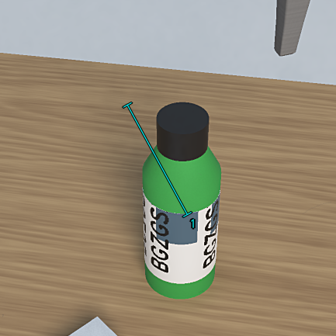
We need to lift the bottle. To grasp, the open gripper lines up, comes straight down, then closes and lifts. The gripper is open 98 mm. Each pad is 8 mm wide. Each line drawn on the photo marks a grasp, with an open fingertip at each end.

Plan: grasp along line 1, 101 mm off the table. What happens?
It slips out as the fingers close.
